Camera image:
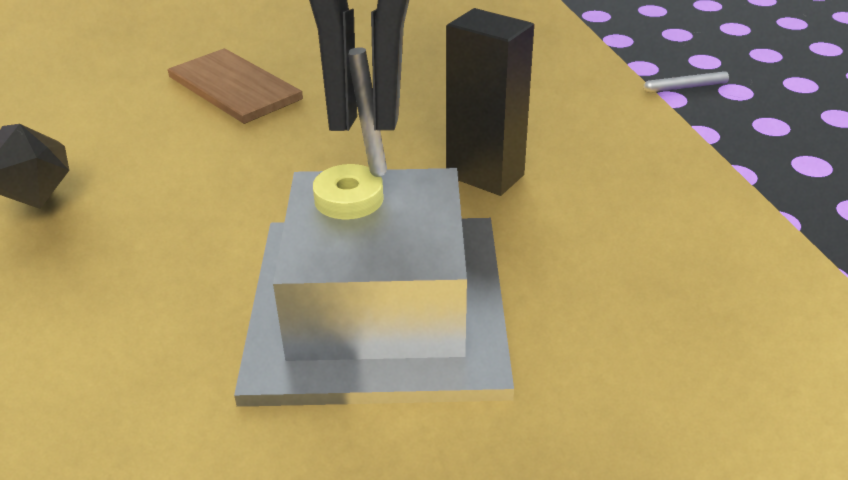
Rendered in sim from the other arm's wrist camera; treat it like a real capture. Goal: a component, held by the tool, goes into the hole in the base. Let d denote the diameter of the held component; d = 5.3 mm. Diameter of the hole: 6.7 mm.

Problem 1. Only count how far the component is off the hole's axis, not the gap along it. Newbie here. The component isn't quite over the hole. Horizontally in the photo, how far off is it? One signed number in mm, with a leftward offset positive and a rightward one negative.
-9.6 mm
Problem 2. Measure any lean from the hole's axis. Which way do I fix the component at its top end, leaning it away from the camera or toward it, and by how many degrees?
Toward the camera, 5°
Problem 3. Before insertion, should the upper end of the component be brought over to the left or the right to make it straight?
right
